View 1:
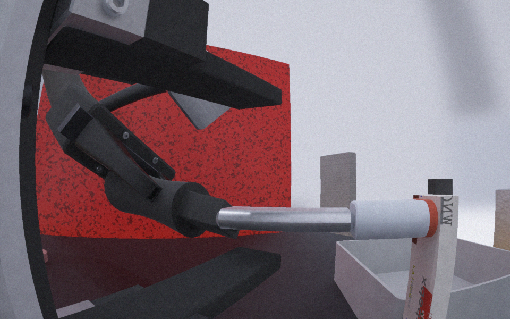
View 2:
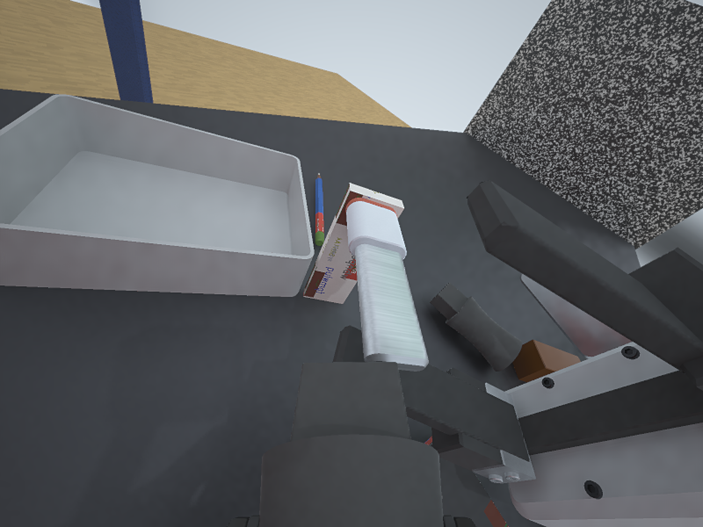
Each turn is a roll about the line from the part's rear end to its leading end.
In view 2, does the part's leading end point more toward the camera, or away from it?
away
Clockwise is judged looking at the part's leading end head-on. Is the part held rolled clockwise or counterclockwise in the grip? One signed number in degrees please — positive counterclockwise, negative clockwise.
0.0
